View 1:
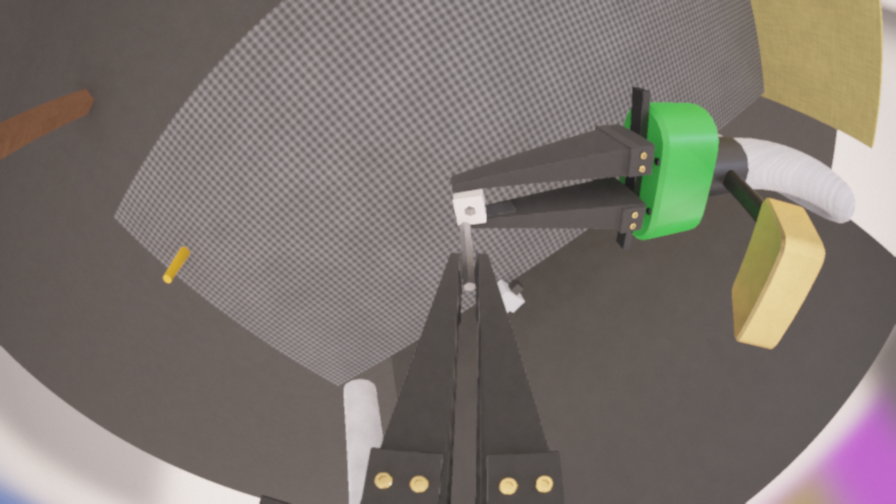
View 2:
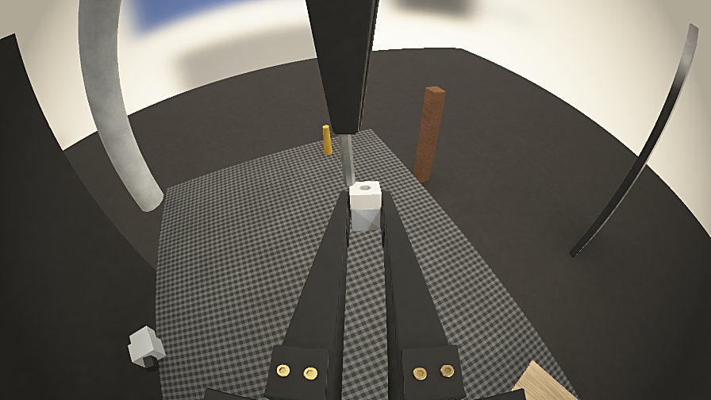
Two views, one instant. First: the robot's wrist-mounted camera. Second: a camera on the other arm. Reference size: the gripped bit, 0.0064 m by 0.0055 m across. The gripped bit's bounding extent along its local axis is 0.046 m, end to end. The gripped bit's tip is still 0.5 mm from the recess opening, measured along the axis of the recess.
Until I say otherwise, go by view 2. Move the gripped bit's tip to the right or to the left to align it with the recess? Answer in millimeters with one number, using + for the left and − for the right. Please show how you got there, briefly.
Leading end at [349, 183], recess at [364, 187]
Gap along the axis ≈ 0.5 mm
Pushed straight in, it lands at [349, 184]
Its miss has a component of 14.9 px to the left
Scale that way ≈ 1.81 px/mm
Offset = 14.9 / 1.81 = 8.2 mm
So: -8.2
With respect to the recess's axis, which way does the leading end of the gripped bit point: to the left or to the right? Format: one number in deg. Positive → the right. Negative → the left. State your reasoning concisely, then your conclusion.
Leading end at [349, 183]
20 mm back along its center line: [346, 150]
If it were straight, that would be at [348, 149]
The difference has a component of 1.9 px to the left
At about 1.9 px/mm, that's 1.9 / 1.9 = 1.0 mm
Its tail end leans asin(1.0 / 20) = 3° that way, so its leading end points to the right
So: 3
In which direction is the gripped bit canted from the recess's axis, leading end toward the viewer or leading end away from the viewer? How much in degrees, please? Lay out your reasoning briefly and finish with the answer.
If it were straight, the gripped bit would be seen about 64° from end-on
It's seen about 61° from end-on
Its tail end leans 64 - 61 = 3° toward the viewer, so its leading end points away from the viewer
So: away, 3 degrees
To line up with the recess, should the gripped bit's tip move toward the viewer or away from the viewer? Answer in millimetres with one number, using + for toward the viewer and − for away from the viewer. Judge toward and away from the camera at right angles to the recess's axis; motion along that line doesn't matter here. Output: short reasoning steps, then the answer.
View 2: leading end at [349, 183], recess at [364, 187]
View 1: leading end at [465, 225], recess at [470, 211]
Let g be the gap along the axis, d the offset away from view 2's camera, and s the offset to the right in view 2
s ≈ -8.3 mm
In view 2 it looks 2.1 mm out along the axis: 0.89 g + 0.45 d + 0.01 s = 2.1
In view 1 it looks -2.7 mm across the axis (right is positive): -0.99 d - 0.15 s = -2.7
Solving: g = 0.4 mm, d = 4.0 mm
So: 4.0
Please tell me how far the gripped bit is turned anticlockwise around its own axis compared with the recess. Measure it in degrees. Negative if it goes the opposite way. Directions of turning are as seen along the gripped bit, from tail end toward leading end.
0
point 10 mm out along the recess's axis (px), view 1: [469, 221]
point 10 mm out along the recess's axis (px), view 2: [364, 170]
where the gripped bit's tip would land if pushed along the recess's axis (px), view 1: [465, 225]
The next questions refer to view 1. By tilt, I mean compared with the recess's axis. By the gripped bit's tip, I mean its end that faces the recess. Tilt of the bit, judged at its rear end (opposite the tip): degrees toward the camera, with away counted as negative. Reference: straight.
-2°
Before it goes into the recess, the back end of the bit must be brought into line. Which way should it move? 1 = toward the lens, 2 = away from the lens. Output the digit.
1
